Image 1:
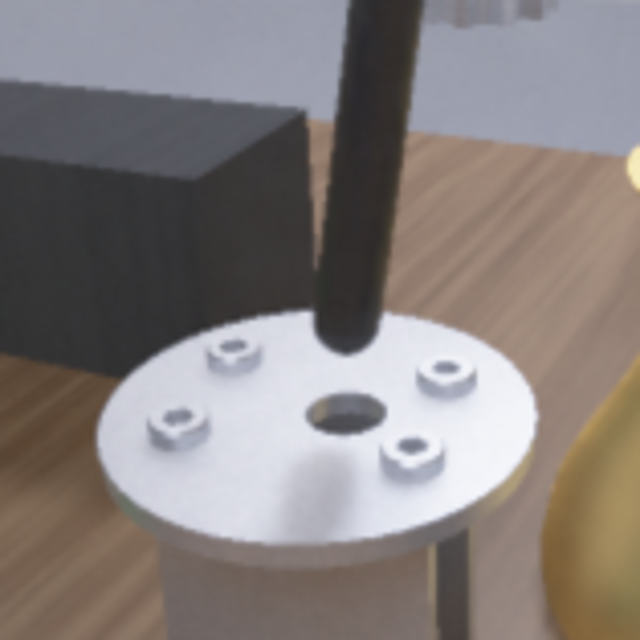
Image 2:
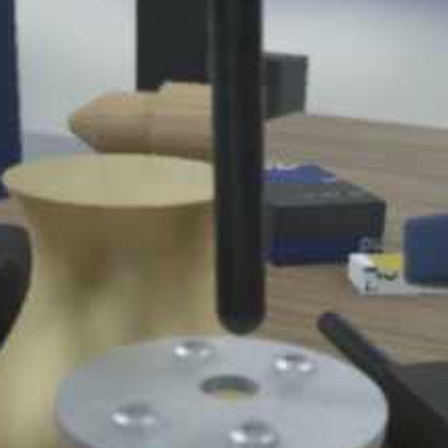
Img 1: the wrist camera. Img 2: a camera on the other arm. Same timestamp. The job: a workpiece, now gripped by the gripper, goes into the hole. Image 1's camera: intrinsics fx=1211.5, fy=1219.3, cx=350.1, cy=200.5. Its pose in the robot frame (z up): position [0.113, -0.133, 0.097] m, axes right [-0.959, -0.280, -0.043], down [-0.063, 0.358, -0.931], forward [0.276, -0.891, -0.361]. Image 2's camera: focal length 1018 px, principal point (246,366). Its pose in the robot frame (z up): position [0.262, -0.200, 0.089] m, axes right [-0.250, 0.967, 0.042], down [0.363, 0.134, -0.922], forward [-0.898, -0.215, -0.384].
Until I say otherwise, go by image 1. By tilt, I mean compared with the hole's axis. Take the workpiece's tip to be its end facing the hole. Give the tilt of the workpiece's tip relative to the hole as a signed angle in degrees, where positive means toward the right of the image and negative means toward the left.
-9°
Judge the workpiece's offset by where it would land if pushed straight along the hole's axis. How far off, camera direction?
1 mm too close to the camera.
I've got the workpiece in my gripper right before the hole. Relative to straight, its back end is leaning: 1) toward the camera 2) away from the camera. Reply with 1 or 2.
2
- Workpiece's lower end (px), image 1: (342,352)
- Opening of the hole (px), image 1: (346,413)
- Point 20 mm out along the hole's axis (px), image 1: (336,221)
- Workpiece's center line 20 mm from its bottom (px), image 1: (368,146)
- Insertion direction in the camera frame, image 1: [0.04, 0.93, 0.36]
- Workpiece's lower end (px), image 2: (241,335)
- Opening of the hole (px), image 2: (229,386)
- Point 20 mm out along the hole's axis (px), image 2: (235,238)
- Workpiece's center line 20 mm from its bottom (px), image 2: (238,177)
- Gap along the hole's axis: 7 mm
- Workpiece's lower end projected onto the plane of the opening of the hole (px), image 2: (238,387)
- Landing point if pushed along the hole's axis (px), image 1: (345,419)
